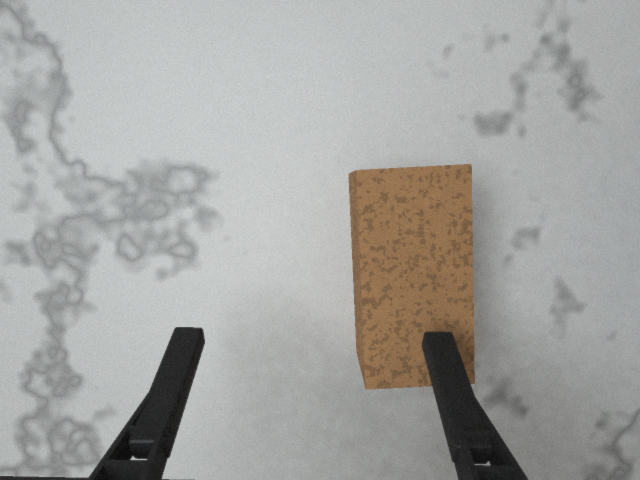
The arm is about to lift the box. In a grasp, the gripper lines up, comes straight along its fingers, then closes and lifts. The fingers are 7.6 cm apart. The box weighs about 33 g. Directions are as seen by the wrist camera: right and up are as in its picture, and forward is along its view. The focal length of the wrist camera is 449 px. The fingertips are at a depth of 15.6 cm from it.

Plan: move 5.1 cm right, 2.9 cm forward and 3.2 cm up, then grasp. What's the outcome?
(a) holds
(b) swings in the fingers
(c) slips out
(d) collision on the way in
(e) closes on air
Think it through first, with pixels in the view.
Open fingertips: (347, 243) and (530, 246)
Their height above the table: 1.6 cm
Way in: clear.
The fingers overlap it by 2.7 cm from their tips.
Width at the pads: 4.0 cm
Once gripped, the pads press on it head-on.
Weight: about 33 g
Center of mass: (406, 270)
The pads can hold that.
Answer: a
